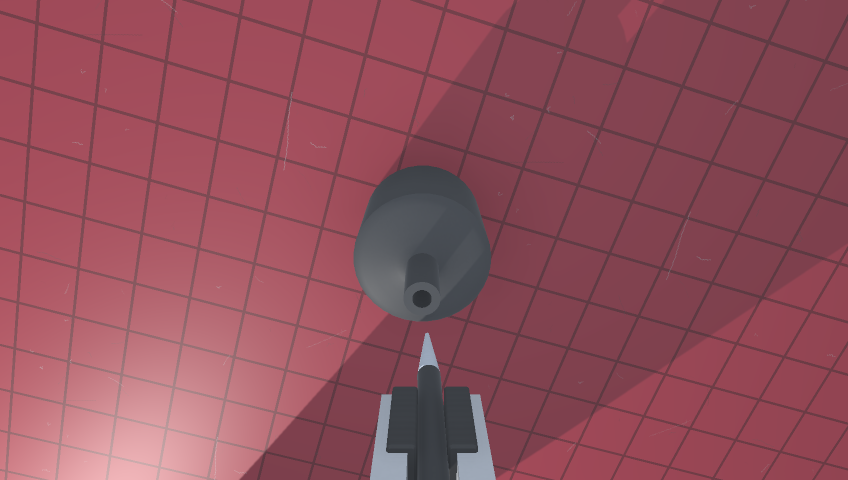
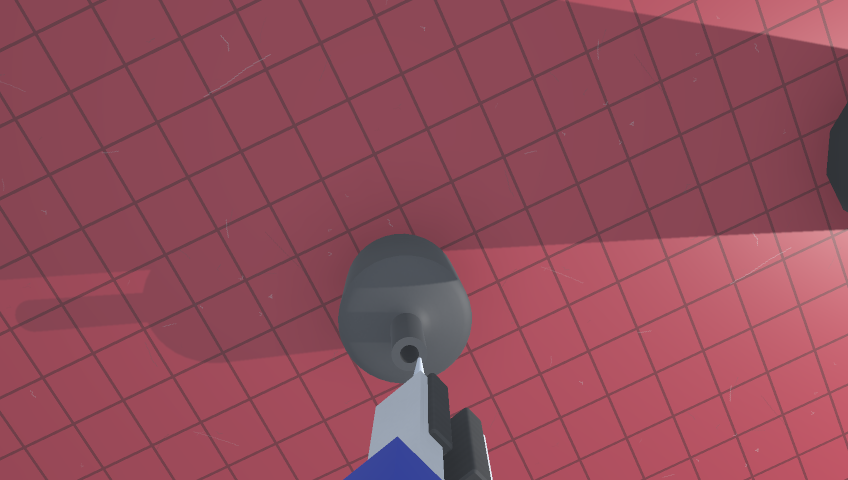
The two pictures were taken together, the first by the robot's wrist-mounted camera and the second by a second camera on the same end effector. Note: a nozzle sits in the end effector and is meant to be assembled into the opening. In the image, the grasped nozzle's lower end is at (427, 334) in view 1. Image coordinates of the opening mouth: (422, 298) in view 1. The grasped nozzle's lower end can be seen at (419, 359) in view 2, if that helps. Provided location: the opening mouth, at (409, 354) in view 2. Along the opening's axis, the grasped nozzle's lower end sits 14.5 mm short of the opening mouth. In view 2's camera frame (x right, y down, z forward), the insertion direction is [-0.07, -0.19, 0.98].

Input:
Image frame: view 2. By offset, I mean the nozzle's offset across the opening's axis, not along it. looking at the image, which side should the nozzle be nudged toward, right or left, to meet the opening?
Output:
left

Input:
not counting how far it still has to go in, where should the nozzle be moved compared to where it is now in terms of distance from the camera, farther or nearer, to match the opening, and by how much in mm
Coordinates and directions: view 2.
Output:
farther, 4 mm

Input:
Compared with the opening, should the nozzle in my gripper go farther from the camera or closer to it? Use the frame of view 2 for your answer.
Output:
It should go farther from the camera.
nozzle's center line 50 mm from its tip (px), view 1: (431, 433)
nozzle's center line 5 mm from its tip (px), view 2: (419, 366)
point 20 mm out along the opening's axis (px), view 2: (412, 380)
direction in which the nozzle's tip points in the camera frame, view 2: [0.00, -0.23, 0.97]
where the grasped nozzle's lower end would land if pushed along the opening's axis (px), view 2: (416, 341)
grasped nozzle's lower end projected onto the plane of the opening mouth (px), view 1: (426, 311)

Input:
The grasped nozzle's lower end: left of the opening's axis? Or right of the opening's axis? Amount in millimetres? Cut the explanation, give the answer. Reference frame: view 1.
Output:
right, 2 mm

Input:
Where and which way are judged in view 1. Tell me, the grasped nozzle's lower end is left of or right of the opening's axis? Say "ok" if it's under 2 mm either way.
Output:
ok
